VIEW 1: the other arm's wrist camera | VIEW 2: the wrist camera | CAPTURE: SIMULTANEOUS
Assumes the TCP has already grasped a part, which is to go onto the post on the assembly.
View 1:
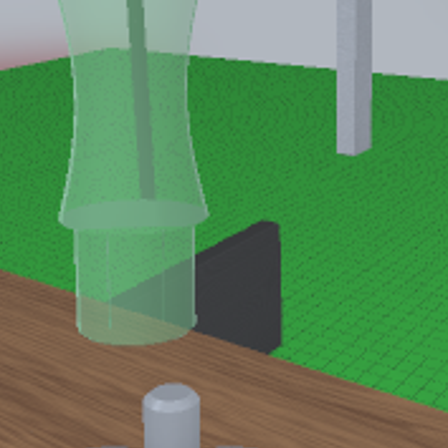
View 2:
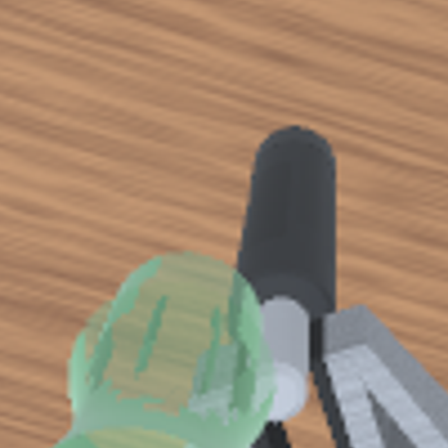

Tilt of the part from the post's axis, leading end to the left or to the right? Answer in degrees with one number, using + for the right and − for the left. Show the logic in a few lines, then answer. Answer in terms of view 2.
Leading end at [186, 323]
20 mm back along its center line: [164, 409]
If it were straight, that would be at [164, 409]
The difference has a component of 0.0 px to the right
At about 12.17 px/mm, that's 0.0 / 12.17 = 0.0 mm
Its tail end leans asin(0.0 / 20) = 0° that way
Answer: 0
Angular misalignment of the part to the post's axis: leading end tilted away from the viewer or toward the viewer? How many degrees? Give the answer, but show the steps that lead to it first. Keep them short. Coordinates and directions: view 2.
Leading end at [186, 323]
20 mm back along its center line: [164, 409]
If it were straight, that would be at [164, 409]
The difference has a component of 0.0 px away from the viewer
At about 11.53 px/mm, that's 0.0 / 11.53 = 0.0 mm
Its tail end leans asin(0.0 / 20) = 0° that way
Answer: 0°
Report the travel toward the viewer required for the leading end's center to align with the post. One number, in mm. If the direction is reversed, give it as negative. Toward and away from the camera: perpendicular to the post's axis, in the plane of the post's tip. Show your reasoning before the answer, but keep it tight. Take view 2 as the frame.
View 2: leading end at [186, 323], post at [275, 395]
View 1: leading end at [137, 325], post at [171, 392]
Let g be the gap along the axis, d the offset away from view 2's camera, and s the offset to the right in view 2
s ≈ -9.6 mm
In view 2 it looks -5.9 mm out along the axis: 0.39 g + 0.92 d + 0.07 s = -5.9
In view 1 it looks 8.2 mm out along the axis: 0.91 g - 0.35 d - 0.23 s = 8.2
Solving: g = 3.8 mm, d = -7.3 mm
Answer: -7.3
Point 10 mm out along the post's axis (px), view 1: [169, 307]
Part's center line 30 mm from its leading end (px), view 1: [130, 83]
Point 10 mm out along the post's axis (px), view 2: [271, 439]
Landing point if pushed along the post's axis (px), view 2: [190, 309]
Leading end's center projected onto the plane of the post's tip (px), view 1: [138, 354]
